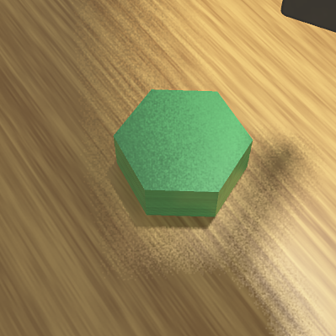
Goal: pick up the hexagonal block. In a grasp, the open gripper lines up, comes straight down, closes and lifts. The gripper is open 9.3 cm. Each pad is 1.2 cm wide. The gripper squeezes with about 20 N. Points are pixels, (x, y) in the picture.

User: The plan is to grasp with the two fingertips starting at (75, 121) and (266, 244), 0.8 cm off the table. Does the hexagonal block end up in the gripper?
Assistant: Yes.
